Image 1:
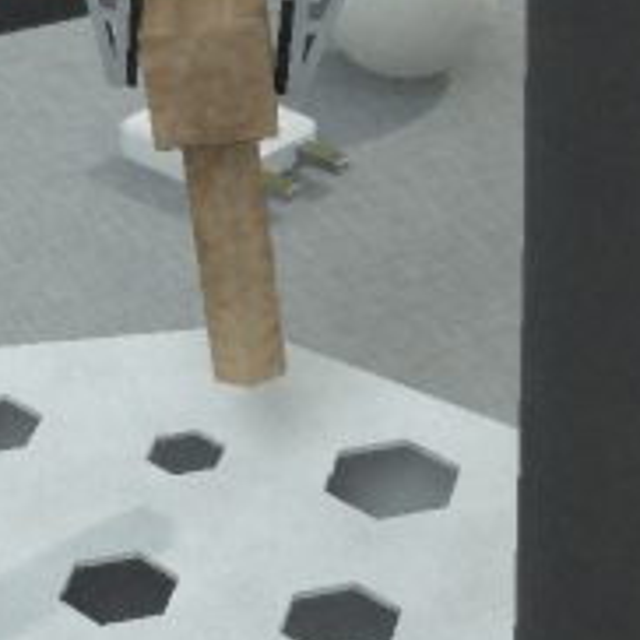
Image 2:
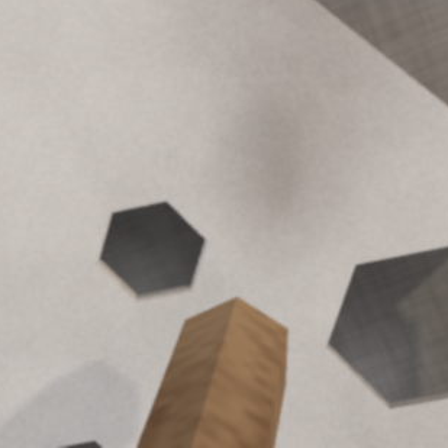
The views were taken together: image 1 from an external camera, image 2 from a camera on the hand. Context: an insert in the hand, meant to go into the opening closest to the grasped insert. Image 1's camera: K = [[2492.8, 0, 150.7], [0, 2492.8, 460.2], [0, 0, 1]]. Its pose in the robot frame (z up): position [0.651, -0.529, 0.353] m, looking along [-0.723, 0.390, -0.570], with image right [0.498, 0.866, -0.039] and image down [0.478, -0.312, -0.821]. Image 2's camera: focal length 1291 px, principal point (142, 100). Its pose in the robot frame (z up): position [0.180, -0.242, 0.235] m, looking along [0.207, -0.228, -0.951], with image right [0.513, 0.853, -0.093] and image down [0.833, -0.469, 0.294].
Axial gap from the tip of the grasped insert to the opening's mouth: 25.1 mm
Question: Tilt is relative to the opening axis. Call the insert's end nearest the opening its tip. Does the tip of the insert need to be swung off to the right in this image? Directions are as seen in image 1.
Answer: No.
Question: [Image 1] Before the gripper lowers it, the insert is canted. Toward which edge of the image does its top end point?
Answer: Left
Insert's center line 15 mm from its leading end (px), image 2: (222, 398)
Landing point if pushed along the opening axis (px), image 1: (252, 461)
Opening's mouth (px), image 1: (185, 450)
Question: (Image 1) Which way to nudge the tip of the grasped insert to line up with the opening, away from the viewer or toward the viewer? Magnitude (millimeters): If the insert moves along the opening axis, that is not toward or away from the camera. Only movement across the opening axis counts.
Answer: 4.9 mm away
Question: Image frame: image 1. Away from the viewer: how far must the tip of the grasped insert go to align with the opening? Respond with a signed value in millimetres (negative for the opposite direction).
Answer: 4.9
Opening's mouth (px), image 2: (151, 251)
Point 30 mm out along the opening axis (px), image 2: (133, 334)
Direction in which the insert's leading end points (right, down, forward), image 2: [0.19, -0.25, 0.95]
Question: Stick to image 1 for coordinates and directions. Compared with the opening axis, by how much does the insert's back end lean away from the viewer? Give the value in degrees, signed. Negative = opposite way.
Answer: 2
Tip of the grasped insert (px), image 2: (235, 351)
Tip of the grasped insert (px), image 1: (250, 367)
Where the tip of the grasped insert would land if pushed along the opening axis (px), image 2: (239, 280)
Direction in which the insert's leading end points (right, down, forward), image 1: [0.14, 0.84, 0.53]
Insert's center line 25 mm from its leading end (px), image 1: (236, 266)
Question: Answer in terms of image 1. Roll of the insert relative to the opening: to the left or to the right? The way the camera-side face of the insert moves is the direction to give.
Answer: Right
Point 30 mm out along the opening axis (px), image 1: (181, 337)
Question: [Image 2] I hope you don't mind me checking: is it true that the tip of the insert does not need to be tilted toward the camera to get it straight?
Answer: No
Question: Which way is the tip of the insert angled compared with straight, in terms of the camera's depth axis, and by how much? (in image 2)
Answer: Away from the camera, 2°
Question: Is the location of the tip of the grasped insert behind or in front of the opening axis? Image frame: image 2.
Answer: Behind
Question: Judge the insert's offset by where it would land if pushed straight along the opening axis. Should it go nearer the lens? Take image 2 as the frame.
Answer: Yes
